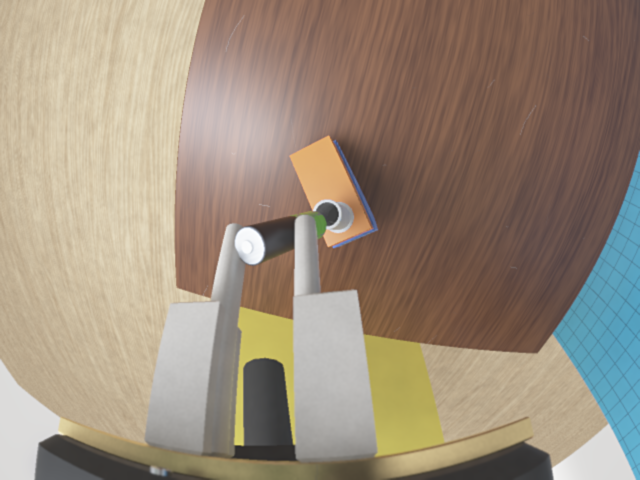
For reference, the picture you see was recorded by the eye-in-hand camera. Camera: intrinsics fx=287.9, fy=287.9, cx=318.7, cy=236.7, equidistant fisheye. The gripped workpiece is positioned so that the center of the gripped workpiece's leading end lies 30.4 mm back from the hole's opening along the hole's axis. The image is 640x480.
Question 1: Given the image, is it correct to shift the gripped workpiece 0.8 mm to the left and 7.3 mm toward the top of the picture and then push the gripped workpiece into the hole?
No. Tilt the gripped workpiece's back end 11.2° to the right and 9.9° toward the top of the picture, pivoting on its tip. Then make that move, and push it straight in.
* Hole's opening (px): (326, 214)
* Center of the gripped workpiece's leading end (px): (313, 225)
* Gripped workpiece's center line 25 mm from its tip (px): (286, 233)
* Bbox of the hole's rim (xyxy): [315, 202, 339, 226]
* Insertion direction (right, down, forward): [0.26, -0.01, 0.96]
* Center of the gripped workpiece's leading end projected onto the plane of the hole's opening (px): (328, 226)
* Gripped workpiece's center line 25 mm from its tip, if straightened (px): (297, 223)
